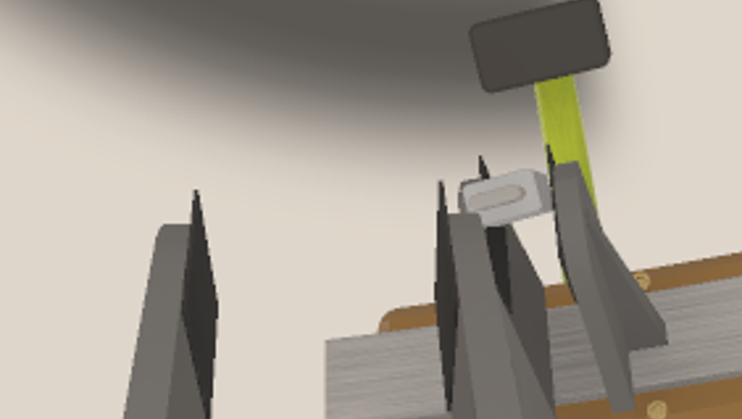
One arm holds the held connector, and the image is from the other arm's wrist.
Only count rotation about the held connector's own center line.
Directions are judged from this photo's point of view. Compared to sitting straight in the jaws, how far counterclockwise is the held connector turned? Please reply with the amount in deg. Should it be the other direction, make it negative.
+6
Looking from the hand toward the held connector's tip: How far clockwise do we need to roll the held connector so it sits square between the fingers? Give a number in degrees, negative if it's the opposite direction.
-6
